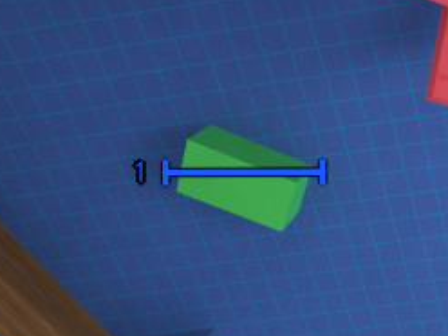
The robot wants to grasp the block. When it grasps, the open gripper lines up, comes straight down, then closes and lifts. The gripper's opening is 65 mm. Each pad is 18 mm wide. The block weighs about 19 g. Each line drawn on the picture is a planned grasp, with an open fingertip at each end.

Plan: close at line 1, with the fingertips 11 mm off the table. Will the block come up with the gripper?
Yes.
